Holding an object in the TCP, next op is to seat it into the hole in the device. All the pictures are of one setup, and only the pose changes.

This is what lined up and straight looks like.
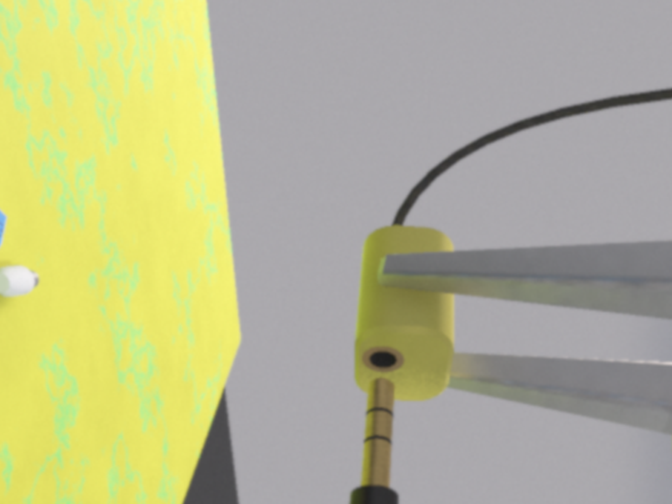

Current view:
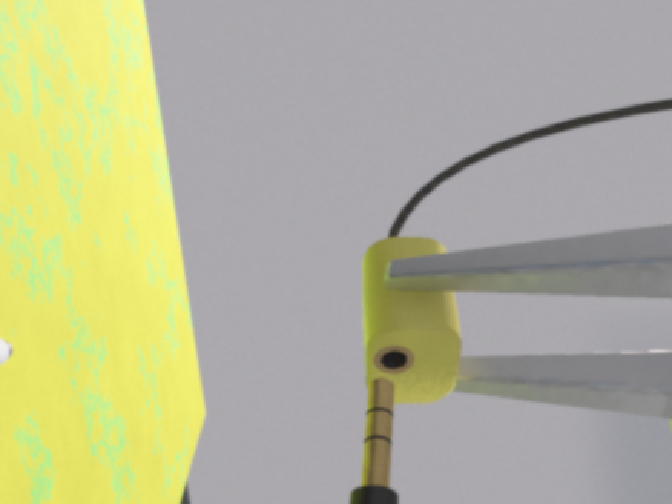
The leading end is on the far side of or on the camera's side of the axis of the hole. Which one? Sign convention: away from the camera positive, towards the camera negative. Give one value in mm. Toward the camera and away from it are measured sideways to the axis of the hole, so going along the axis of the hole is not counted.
-4

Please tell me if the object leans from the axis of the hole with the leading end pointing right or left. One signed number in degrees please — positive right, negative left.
+6

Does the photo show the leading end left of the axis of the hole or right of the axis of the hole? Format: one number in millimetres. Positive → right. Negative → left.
-3

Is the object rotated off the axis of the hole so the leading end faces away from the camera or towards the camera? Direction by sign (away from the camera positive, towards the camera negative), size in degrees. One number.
-5

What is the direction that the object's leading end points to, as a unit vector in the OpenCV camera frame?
[0.05, -0.84, 0.53]
